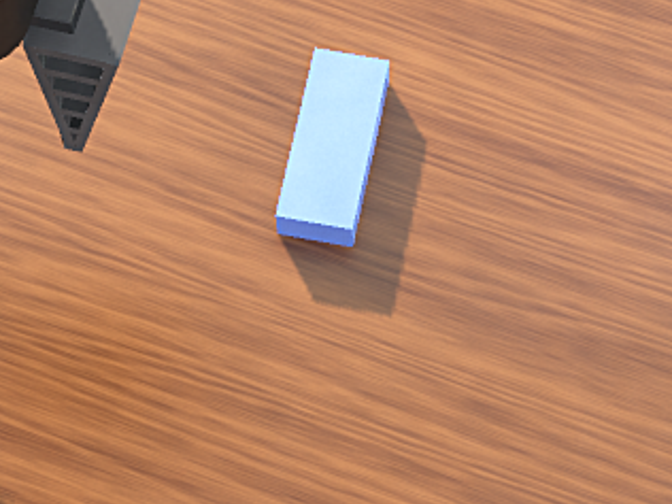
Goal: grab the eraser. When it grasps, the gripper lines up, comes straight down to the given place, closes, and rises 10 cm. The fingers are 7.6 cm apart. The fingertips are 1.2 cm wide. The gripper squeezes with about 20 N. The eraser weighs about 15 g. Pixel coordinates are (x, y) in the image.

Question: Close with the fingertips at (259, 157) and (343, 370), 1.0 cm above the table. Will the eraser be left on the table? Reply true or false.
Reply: true
